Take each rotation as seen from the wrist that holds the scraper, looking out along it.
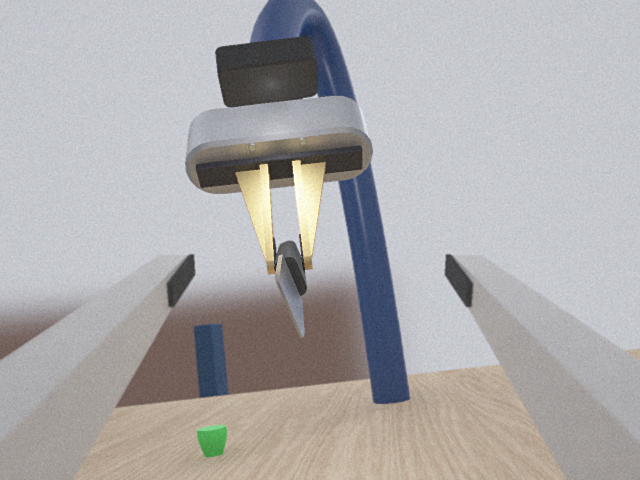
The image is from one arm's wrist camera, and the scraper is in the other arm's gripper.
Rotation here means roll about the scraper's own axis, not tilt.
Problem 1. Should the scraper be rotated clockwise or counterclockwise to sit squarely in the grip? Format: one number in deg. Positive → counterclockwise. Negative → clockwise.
16
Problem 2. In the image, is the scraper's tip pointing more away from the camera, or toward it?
toward
